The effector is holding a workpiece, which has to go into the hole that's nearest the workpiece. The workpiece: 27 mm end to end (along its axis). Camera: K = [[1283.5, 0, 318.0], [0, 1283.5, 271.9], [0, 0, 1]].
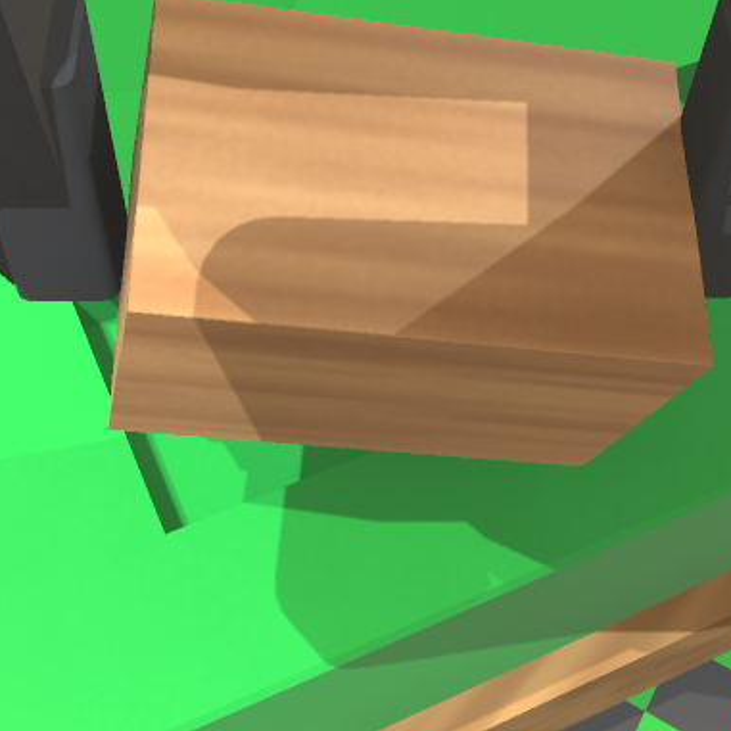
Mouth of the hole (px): [323, 330]
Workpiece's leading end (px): [352, 309]
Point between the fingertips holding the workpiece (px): [389, 255]
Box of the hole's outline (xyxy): [69, 163, 587, 534]
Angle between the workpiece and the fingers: 16°
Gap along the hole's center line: 14 mm
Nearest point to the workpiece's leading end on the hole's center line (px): [323, 253]
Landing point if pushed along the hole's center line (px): [350, 384]
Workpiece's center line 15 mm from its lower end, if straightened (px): [356, 213]
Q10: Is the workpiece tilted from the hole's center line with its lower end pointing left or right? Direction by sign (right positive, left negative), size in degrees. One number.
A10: -12
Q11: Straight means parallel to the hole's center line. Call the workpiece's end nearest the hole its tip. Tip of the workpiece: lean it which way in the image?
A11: Right
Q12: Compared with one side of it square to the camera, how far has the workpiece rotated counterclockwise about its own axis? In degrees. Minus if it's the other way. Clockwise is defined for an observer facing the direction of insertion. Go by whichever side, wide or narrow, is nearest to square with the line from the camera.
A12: 26
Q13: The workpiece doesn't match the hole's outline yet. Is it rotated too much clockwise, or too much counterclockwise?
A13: It's rotated too much clockwise.
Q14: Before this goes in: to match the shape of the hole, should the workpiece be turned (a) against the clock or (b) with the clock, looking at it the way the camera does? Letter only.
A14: a
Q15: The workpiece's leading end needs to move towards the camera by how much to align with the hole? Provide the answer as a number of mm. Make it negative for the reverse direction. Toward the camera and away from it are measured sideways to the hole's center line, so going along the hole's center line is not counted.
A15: -7
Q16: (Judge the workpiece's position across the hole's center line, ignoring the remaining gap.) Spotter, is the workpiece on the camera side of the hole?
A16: Yes
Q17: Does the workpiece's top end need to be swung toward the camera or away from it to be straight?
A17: The top end needs to be swung away from the camera.
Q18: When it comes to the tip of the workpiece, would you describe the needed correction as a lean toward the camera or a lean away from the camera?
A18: Toward
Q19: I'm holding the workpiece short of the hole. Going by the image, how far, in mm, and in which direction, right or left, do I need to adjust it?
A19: 3 mm, left
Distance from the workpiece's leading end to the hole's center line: 7 mm
